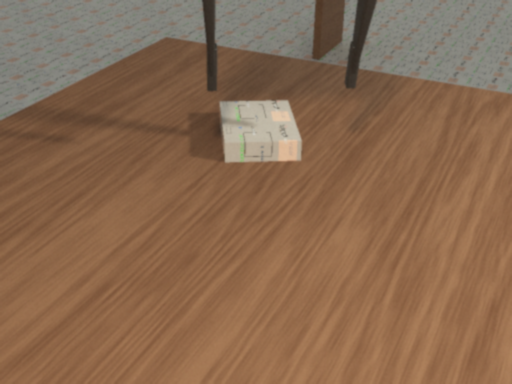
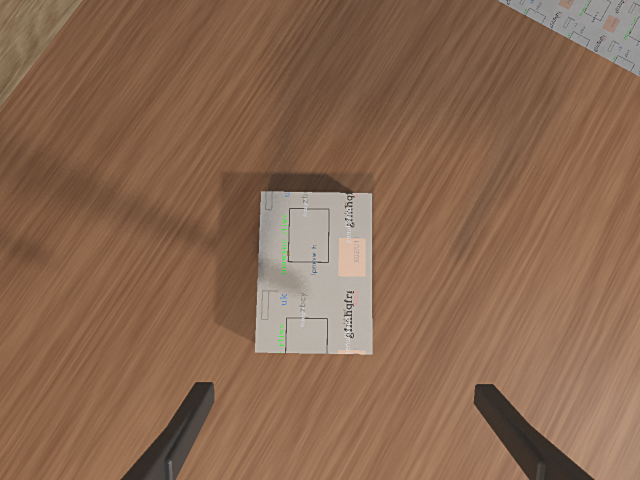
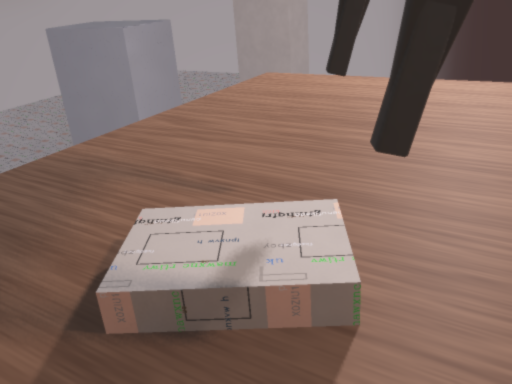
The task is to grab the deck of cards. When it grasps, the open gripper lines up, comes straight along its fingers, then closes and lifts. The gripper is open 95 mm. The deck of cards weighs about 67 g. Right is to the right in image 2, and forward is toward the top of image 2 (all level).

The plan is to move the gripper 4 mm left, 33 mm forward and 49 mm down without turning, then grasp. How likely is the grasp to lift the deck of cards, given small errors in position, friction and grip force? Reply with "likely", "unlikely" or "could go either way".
could go either way
